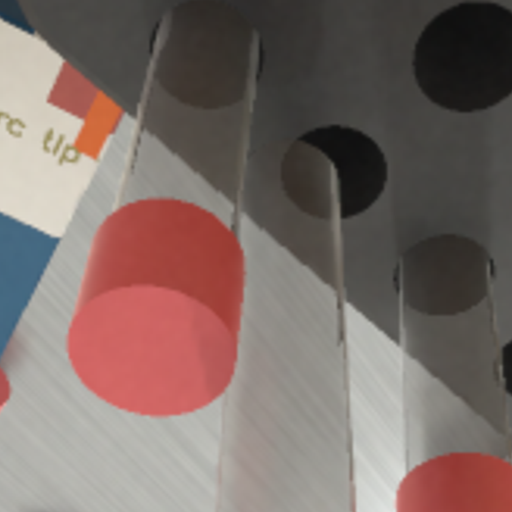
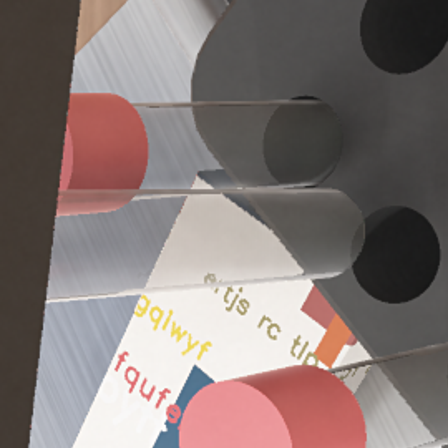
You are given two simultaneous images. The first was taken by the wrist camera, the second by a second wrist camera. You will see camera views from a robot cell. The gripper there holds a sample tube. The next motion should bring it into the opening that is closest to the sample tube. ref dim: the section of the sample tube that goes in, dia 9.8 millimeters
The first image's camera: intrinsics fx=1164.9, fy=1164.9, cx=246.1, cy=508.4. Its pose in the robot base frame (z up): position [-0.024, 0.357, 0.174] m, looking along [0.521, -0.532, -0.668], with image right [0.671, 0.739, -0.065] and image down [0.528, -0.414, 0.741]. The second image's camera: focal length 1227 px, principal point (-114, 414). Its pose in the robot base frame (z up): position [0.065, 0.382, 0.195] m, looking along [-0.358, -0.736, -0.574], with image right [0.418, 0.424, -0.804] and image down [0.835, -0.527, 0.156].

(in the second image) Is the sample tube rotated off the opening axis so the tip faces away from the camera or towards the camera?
away
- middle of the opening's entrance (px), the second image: (394, 255)
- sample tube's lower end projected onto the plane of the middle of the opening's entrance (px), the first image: (289, 150)
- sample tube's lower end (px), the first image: (287, 182)
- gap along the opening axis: 5.8 mm
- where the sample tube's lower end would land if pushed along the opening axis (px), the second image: (358, 229)
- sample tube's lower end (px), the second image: (328, 233)
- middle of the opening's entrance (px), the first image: (333, 174)
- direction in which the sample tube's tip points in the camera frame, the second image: [0.78, -0.12, 0.61]
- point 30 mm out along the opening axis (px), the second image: (217, 280)
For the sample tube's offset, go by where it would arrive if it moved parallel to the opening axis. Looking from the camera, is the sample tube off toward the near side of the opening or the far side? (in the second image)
Far side
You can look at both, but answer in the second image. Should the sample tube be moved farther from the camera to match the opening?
No
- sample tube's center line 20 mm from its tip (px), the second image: (216, 238)
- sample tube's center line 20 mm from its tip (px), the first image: (286, 303)
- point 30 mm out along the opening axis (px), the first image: (328, 370)
